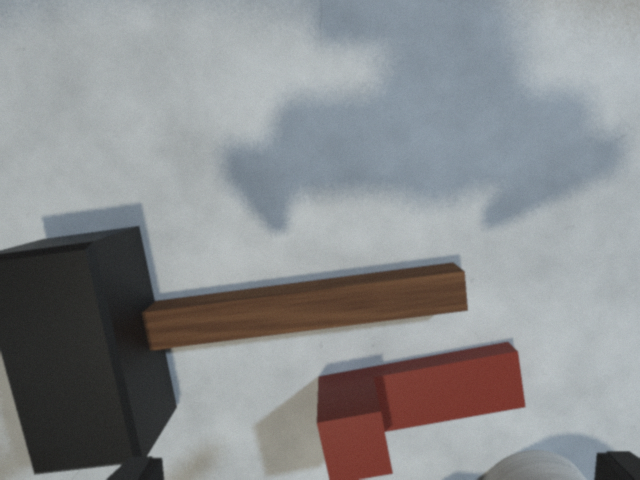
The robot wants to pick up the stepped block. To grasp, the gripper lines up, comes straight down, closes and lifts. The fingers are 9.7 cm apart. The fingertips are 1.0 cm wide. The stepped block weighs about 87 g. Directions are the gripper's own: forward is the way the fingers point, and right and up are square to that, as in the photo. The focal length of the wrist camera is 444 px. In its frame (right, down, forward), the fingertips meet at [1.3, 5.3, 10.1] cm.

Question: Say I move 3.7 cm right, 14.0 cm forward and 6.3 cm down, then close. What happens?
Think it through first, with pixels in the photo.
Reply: Open fingertips: [329, 403] and [503, 401]
Their height above the table: 2.1 cm
Way in: a finger hits the stepped block at [326, 441].
Answer: A finger hits the stepped block on the way in.

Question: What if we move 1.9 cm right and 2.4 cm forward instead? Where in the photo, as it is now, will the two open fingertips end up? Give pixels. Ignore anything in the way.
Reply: [262, 417] and [612, 412]

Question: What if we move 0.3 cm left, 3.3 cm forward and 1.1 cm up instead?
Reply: [189, 366] and [518, 361]

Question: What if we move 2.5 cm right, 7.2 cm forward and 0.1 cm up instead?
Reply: [296, 343] and [549, 339]
